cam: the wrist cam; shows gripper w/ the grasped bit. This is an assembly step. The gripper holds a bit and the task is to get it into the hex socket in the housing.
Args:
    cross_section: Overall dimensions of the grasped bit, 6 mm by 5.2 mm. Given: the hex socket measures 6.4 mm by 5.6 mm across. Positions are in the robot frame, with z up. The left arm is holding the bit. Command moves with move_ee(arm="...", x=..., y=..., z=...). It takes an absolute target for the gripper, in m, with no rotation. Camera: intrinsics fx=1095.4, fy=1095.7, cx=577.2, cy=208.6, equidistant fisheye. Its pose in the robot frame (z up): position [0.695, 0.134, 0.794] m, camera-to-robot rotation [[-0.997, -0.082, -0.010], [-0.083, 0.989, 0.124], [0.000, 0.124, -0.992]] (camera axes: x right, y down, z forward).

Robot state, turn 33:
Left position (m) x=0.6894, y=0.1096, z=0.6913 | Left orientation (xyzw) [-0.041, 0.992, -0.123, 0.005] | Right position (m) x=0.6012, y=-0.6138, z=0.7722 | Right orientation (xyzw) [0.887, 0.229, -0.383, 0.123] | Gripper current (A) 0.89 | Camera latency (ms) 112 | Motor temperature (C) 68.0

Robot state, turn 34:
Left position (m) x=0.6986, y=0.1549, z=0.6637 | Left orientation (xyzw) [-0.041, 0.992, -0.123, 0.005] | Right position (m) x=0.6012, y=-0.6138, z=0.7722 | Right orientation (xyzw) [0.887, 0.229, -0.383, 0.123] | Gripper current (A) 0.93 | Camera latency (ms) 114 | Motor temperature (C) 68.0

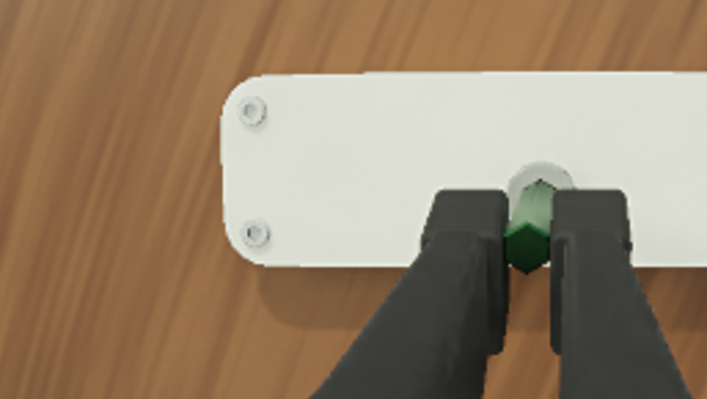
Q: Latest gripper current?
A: 0.93 A

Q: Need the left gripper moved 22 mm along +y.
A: move_ee(arm="left", x=0.6986, y=0.1769, z=0.6637)
